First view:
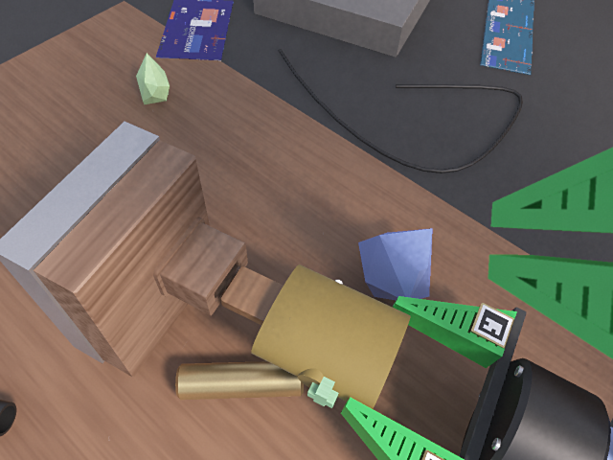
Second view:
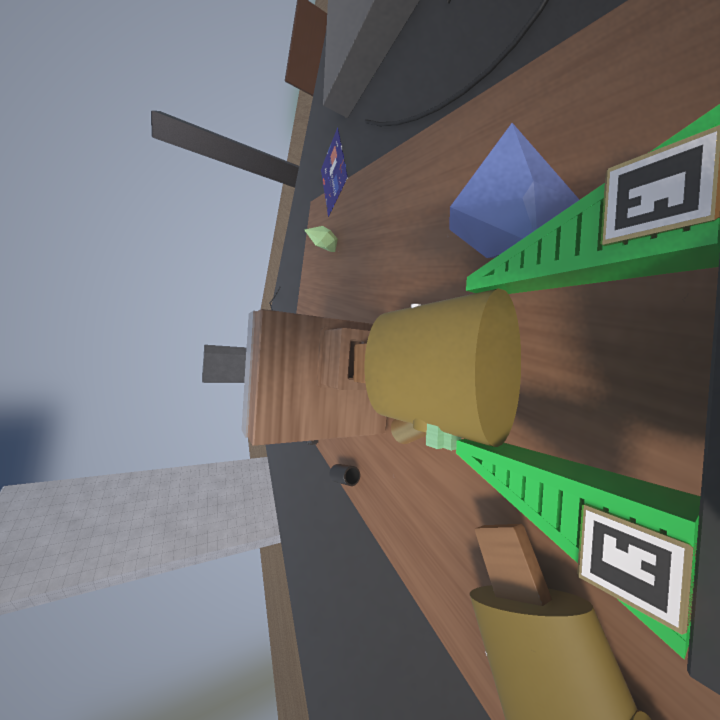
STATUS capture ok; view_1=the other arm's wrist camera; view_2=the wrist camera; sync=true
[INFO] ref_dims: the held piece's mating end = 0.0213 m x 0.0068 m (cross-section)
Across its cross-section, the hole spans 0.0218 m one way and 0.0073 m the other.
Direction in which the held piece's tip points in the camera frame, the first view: [-0.90, -0.40, 0.18]

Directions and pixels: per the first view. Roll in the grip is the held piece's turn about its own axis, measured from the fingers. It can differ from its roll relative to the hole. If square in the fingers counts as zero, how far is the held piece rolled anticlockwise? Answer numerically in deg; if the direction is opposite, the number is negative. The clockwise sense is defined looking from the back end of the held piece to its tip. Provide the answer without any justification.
0
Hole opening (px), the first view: [228, 279]

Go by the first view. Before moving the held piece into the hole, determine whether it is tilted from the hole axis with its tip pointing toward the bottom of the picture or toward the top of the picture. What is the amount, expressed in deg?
Down, 1°

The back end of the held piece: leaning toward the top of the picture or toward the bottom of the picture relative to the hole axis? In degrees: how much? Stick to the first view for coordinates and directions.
Up, 1°
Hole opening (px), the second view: [355, 359]
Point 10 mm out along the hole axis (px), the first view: [245, 287]

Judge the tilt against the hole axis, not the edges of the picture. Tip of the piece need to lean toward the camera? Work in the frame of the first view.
No

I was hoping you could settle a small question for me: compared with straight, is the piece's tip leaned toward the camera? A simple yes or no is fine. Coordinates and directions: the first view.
Yes

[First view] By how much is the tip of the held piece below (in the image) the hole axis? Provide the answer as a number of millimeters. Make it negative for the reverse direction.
1.9
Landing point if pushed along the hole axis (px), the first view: [226, 282]
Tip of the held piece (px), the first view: [231, 285]
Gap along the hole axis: 3.1 mm
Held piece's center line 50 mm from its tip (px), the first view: [322, 329]
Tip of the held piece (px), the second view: [358, 363]
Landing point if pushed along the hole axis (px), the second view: [356, 362]
